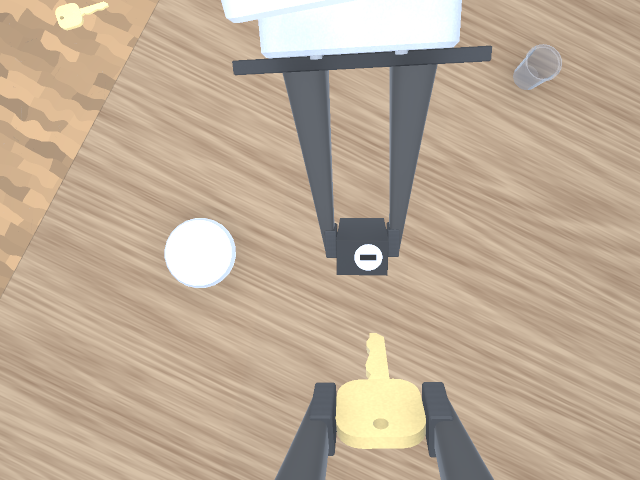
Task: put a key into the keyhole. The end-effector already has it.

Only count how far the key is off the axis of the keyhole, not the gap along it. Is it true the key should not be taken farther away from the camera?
Yes

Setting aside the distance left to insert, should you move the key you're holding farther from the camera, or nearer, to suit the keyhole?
Nearer
